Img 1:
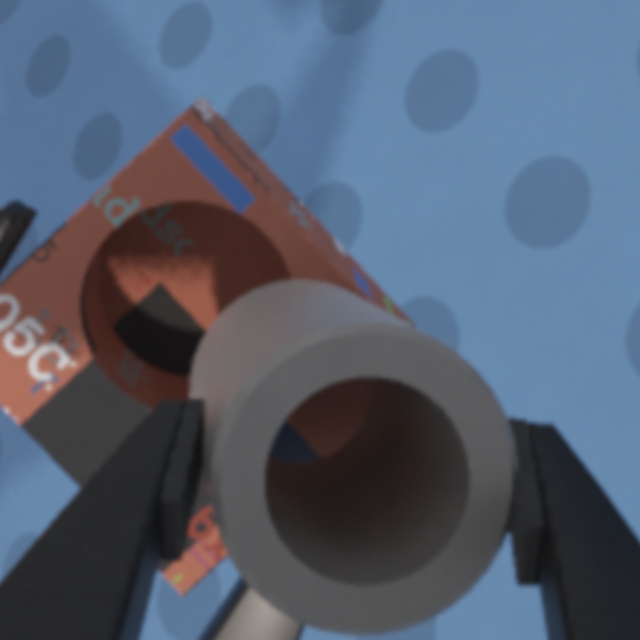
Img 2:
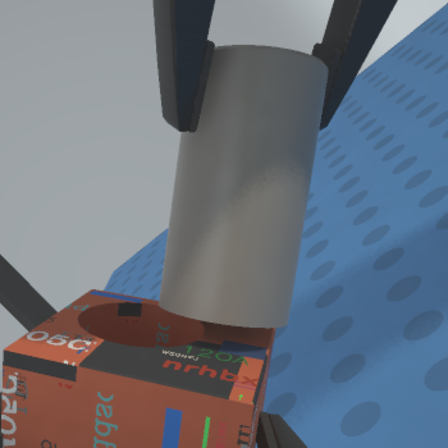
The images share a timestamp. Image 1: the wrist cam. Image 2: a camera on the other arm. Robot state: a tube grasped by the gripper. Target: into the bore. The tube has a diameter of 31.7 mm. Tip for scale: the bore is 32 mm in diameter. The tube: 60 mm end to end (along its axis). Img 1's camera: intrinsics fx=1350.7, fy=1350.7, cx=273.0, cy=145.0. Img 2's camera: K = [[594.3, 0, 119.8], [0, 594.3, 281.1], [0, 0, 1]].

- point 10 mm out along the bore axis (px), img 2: [144, 284]
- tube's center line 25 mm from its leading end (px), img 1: [322, 419]

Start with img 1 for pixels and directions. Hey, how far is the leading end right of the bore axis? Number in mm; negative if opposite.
16.4

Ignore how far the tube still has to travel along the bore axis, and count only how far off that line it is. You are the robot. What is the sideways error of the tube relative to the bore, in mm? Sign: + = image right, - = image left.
+16.4 mm
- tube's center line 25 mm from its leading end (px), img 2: [236, 211]
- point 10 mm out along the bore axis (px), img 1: [182, 322]

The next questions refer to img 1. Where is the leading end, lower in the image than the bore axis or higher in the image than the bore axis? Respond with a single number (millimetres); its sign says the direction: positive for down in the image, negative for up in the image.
10.9

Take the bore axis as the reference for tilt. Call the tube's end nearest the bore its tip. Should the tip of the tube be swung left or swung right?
It should be swung right.

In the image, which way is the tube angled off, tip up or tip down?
Tip down

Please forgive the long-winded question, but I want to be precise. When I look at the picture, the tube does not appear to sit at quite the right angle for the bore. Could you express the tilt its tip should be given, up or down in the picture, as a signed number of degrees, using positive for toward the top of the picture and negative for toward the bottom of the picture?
+6°
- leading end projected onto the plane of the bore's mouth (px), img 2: [219, 331]
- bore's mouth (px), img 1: [187, 307]
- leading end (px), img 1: [299, 389]
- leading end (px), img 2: [222, 312]
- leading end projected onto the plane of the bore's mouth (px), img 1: [298, 380]
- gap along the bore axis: 4.9 mm
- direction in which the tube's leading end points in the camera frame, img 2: [-0.12, 0.98, 0.13]
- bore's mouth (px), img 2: [141, 322]

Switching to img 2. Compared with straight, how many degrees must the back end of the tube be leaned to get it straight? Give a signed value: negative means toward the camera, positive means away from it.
-9°

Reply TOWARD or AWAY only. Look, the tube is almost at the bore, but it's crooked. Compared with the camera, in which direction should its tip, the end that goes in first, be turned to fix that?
AWAY
